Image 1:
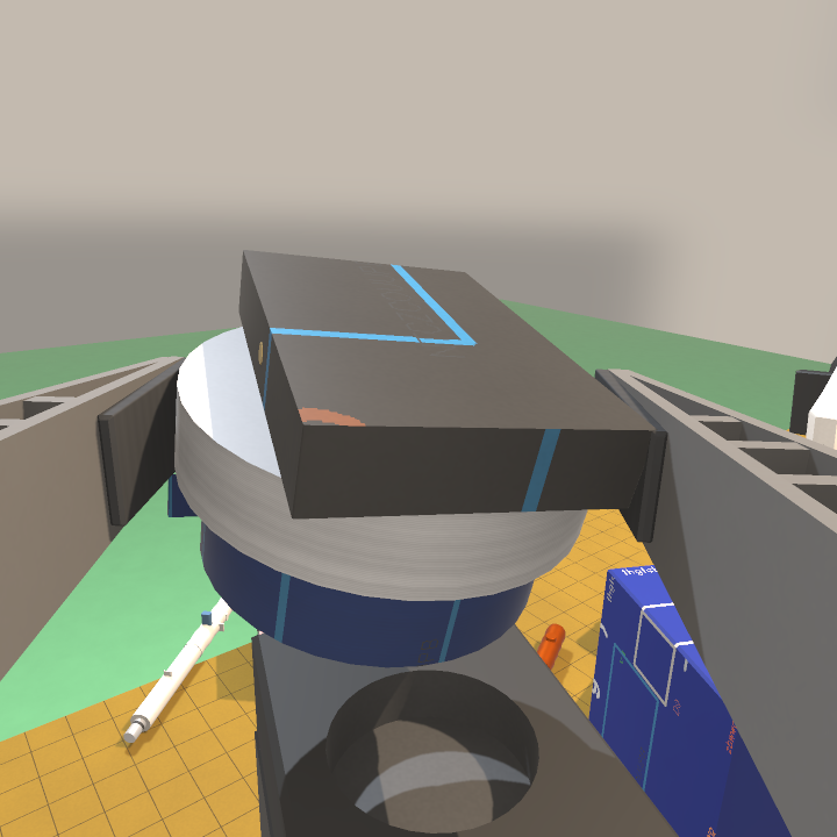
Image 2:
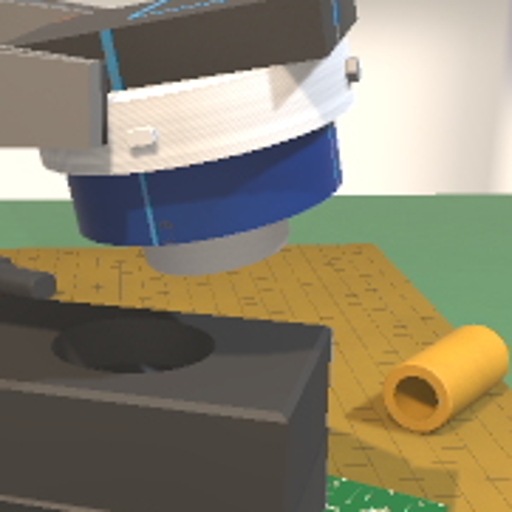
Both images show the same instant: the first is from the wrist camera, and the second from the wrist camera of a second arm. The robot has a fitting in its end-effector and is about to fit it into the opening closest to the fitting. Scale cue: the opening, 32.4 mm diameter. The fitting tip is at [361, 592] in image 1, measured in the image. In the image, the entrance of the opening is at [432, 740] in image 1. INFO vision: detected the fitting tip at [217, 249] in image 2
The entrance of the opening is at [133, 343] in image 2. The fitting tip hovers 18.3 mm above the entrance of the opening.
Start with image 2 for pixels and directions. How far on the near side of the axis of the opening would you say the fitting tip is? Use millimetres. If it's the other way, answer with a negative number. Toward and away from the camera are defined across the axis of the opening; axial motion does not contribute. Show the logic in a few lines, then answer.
Image 2: tip at [217, 249], opening at [133, 343]
Image 1: tip at [361, 592], opening at [432, 740]
Let g be the gap along the axis, d the offset away from image 2's camera, and s the offset to the right in image 2
s ≈ 16.3 mm
In image 2 it looks 18.0 mm out along the axis: 0.94 g + 0.34 d - 0.01 s = 18.0
In image 1 it looks -12.2 mm across the axis (right is positive): -0.79 d - 0.61 s = -12.2
Solving: g = 18.3 mm, d = 2.9 mm
Answer: -2.9
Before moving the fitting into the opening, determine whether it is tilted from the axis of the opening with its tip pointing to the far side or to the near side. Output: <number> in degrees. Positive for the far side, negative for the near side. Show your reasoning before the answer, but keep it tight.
If it were straight, the fitting would be seen about 76° from end-on
It's seen about 72° from end-on
Its upper end leans 76 - 72 = 4° to the near side, so its tip points to the far side
Answer: +4
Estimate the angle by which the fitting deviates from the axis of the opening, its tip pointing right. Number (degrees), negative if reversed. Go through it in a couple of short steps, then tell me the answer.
Tip at [217, 249]
30 mm back along its center line: [188, 95]
If it were straight, that would be at [220, 90]
The difference has a component of 31.7 px left
At about 5.48 px/mm, that's 31.7 / 5.48 = 5.8 mm
Its upper end leans asin(5.8 / 30) = 11° that way, so its tip points right
Answer: +11
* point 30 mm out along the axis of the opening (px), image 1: [438, 567]
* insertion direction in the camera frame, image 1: [-0.02, 0.95, 0.32]
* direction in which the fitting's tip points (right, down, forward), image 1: [-0.18, 0.88, 0.43]
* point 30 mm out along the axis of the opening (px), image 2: [131, 192]
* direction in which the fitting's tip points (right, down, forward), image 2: [0.20, 0.91, 0.37]
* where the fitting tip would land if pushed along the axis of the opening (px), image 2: [215, 339]
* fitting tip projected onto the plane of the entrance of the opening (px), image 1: [361, 686]
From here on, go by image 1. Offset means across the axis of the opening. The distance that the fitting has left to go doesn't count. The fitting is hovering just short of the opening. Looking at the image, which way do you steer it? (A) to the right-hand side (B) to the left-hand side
A
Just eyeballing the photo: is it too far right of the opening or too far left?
It's too far left.
